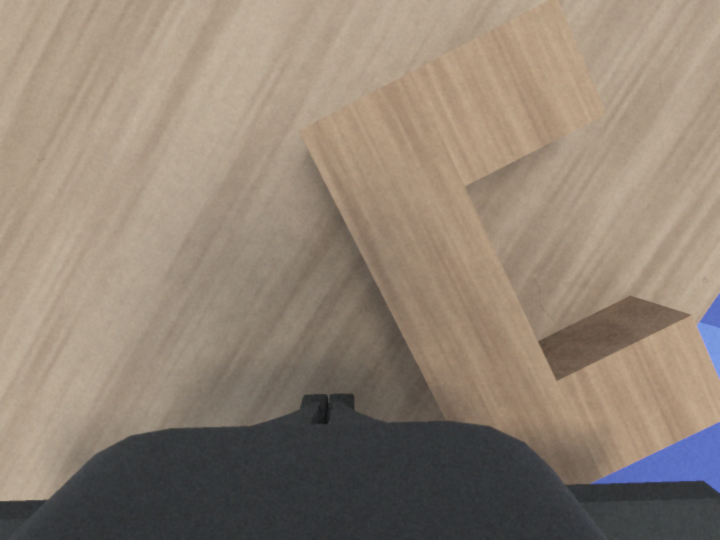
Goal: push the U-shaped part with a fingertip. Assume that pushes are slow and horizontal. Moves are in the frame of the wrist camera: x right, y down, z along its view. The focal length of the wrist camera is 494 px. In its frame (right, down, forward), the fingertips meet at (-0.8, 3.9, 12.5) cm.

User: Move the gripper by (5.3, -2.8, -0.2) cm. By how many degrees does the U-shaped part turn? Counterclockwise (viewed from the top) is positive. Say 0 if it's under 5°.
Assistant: 30
